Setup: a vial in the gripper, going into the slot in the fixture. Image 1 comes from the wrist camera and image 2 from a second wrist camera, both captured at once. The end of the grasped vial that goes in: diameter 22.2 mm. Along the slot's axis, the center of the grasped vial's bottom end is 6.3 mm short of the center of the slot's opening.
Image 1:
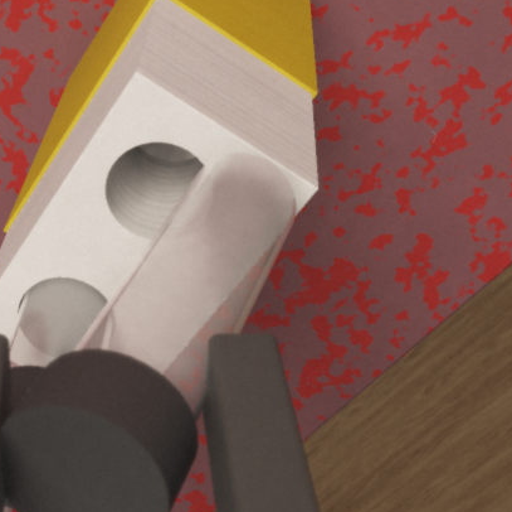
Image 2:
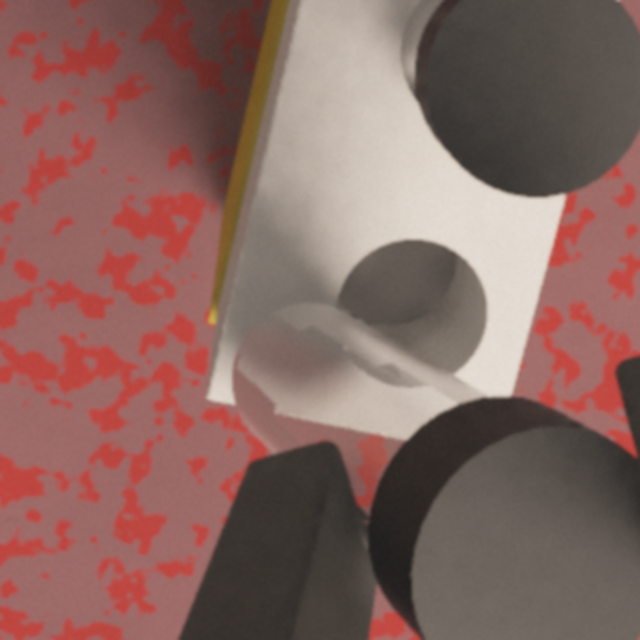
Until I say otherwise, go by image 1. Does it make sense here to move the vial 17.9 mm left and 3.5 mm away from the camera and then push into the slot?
Not yet. Tilt the vial's rear end 13 degrees right, pivoting on its leading end. Then make that move, and slide it straight in.
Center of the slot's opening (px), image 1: [158, 192]
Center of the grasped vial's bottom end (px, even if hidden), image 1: [243, 201]
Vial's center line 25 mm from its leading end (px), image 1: [210, 258]
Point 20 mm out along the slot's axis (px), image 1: [149, 238]
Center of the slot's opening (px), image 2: [412, 314]
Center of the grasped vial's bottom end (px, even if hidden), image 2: [304, 376]
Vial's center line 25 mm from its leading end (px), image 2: [351, 412]
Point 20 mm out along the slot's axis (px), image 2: [426, 346]
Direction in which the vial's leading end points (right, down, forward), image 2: [-0.39, -0.17, 0.91]
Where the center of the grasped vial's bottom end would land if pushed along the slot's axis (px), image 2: [303, 364]
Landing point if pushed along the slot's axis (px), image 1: [244, 187]
